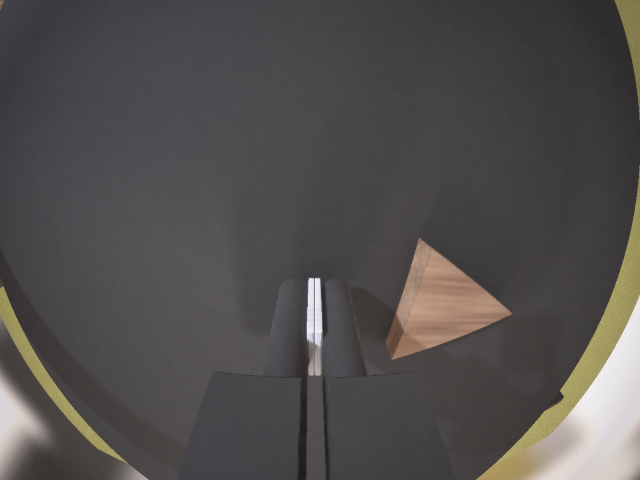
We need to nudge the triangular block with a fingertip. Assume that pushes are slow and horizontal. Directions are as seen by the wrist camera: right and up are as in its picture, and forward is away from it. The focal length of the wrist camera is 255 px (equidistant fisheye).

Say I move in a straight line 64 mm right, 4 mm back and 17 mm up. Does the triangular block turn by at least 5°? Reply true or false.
true
